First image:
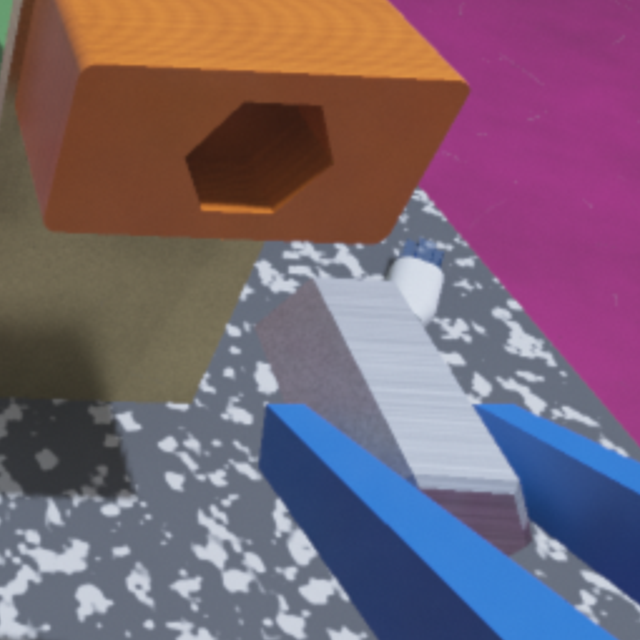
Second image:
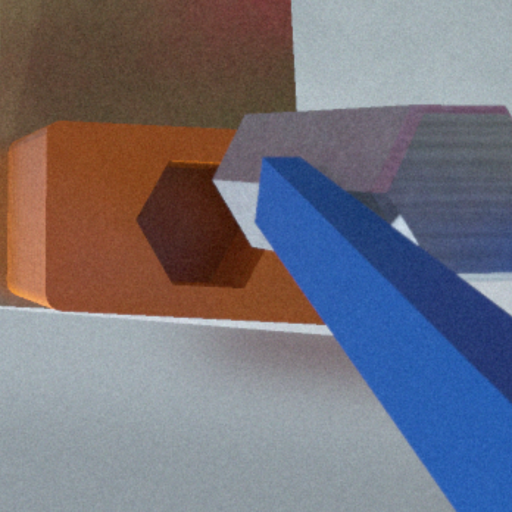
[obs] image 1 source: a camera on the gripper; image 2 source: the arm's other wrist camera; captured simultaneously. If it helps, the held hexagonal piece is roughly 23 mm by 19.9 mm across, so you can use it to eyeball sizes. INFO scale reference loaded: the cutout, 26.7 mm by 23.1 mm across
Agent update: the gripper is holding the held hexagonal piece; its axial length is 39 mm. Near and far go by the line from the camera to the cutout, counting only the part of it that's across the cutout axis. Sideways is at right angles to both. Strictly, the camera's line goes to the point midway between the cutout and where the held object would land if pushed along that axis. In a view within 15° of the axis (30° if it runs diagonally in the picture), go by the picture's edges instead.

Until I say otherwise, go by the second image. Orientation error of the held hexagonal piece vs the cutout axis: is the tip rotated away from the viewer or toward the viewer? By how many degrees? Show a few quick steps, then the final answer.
If it were straight, the held hexagonal piece would be seen about 25° from end-on
It's seen about 30° from end-on
Its back end leans 30 - 25 = 5° away from the viewer, so its tip points toward the viewer
=> 5 deg toward
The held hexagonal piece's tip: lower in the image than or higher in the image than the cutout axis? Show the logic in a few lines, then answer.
Tip at (280,179), cutout at (206,223)
Gap along the axis ≈ 34.6 mm
Pushed straight in, it lands at (196,188)
Its miss has a component of 35.8 px toward the top of the picture
Scale that way ≈ 5.41 px/mm
Offset = 35.8 / 5.41 = 6.6 mm
=> higher
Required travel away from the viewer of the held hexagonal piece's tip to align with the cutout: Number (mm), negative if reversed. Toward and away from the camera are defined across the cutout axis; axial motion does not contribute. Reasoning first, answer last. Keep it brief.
The second image: tip at (280,179), cutout at (206,223)
The first image: tip at (329,326), cutout at (259,160)
Let g be the gap along the axis, d the offset away from the second image's camera, and s the offset downward in the second image
s ≈ -6.6 mm
In the second image it looks 11.3 mm out along the axis: 0.36 g + 0.93 d + 0.04 s = 11.3
In the first image it looks 27.3 mm out along the axis: 0.66 g - 0.42 d - 0.62 s = 27.3
Solving: g = 34.6 mm, d = -0.9 mm
=> 0.9
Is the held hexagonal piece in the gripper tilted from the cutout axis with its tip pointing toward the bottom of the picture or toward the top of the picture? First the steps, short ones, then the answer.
Tip at (280,179)
30 mm back along its center line: (415,188)
If it were straight, that would be at (393,168)
The difference has a component of 22.1 px toward the bottom of the picture
At about 8.35 px/mm, that's 22.1 / 8.35 = 2.6 mm
Its back end leans asin(2.6 / 30) = 5° that way, so its tip points toward the top of the picture
=> up
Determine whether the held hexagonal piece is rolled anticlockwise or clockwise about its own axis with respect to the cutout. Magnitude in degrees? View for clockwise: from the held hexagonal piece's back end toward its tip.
3 deg anticlockwise
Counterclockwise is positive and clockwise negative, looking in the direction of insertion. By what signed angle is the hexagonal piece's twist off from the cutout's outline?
+3°
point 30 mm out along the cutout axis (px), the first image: (324,274)
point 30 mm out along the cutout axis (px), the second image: (279,223)
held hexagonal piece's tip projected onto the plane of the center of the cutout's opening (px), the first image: (255,190)
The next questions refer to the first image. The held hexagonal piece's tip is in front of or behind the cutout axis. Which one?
behind
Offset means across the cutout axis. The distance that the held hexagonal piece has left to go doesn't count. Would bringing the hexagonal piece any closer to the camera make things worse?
No
